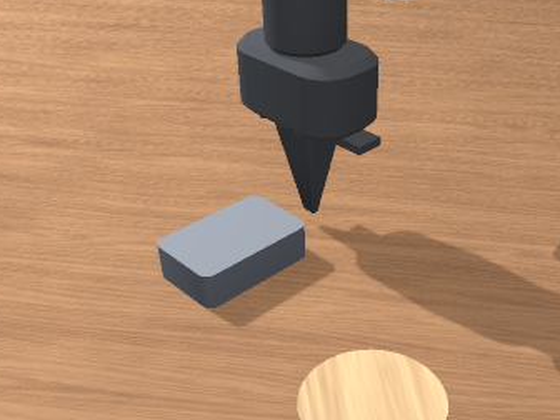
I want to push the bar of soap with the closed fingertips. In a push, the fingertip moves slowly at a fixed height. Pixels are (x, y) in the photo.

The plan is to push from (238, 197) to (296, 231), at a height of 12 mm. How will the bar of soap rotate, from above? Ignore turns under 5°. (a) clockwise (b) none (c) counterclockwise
a
